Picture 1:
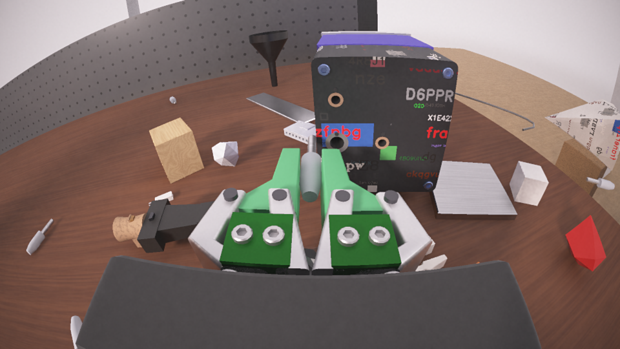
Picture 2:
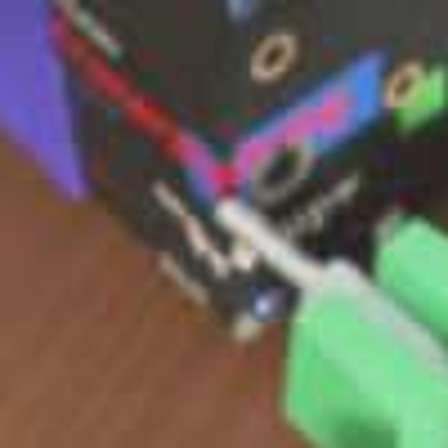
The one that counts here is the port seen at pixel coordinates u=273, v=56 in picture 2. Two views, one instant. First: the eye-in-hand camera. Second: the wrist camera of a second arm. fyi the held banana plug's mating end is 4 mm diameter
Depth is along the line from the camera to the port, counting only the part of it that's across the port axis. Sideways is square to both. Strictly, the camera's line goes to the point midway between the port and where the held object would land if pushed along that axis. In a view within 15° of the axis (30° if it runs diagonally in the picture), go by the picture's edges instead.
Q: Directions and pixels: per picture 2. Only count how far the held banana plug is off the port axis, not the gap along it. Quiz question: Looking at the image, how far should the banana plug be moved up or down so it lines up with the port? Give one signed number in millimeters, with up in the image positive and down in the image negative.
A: +18.5 mm
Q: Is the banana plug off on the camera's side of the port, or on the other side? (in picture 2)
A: the other side
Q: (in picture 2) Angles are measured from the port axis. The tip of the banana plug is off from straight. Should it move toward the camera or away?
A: away
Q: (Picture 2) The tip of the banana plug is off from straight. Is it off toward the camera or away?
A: toward
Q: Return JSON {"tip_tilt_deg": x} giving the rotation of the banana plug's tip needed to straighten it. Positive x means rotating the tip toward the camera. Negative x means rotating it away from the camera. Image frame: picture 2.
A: {"tip_tilt_deg": -5}
